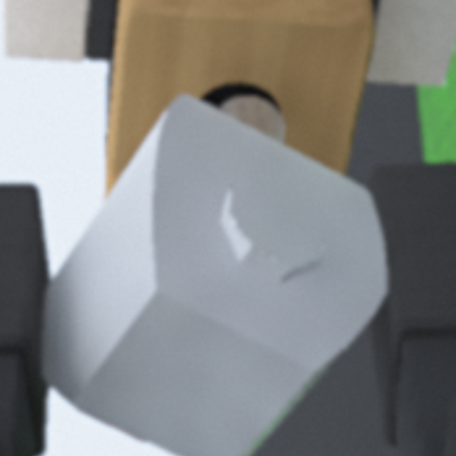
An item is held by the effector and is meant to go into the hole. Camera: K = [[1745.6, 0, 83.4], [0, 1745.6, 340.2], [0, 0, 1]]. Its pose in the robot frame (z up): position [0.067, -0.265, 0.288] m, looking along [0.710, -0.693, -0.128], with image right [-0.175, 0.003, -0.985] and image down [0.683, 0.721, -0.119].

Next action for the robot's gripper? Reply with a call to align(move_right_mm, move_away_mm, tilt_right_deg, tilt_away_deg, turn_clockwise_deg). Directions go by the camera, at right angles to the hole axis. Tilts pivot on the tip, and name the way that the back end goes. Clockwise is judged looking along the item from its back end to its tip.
align(-0.2, 1.8, 8, 4, -23)

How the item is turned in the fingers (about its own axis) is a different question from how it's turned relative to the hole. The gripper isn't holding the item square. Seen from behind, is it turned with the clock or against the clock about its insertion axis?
It's turned with the clock.

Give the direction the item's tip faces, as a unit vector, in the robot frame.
[0.03, -0.98, -0.18]

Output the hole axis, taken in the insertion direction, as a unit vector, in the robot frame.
[0.00, -1.00, -0.03]

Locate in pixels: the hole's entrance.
x=233, y=136

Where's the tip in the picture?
x=236, y=142

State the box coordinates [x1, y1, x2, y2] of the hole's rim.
[186, 82, 280, 188]

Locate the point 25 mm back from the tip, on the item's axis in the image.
x=196, y=353

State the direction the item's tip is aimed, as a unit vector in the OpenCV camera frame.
[0.17, -0.66, 0.73]

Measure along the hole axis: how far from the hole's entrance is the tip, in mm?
3 mm

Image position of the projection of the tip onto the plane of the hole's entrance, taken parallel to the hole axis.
x=235, y=119
